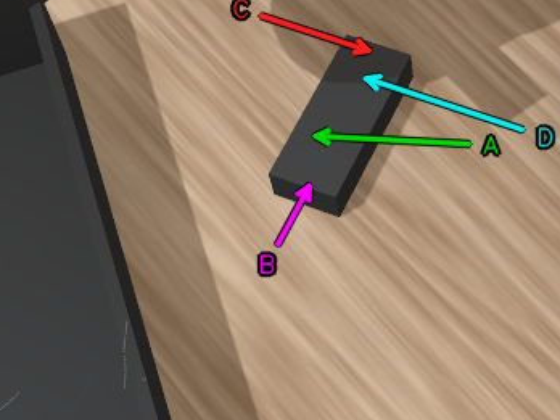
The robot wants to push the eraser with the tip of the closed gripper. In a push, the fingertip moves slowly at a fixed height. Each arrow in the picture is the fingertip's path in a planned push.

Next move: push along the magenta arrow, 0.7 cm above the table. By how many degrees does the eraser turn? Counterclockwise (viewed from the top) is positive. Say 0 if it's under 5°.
0

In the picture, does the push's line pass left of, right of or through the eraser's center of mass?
Through it

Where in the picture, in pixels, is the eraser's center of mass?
(343, 123)
